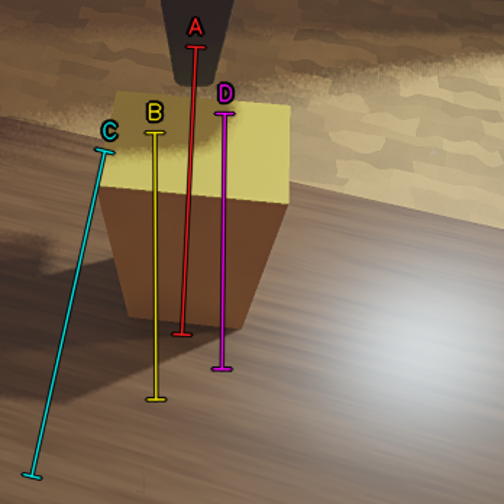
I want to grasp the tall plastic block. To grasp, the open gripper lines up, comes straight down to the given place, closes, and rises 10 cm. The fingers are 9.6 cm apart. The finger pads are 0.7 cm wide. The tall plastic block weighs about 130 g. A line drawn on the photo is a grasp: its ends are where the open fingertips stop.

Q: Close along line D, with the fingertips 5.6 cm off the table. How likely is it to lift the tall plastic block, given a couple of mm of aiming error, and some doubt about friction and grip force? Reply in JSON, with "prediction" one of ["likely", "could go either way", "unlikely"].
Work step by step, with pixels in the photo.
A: Open fingertips: [221, 369] and [224, 113]
Way in: clear.
The fingers overlap it by 4.1 cm from their tips.
Width at the pads: 3.1 cm
Once gripped, the pads press on it head-on.
Weight: about 130 g
Center of mass: [191, 234], 1.0 cm horizontally from the middle of where it's gripped
The pads can hold that.
Answer: {"prediction": "likely"}
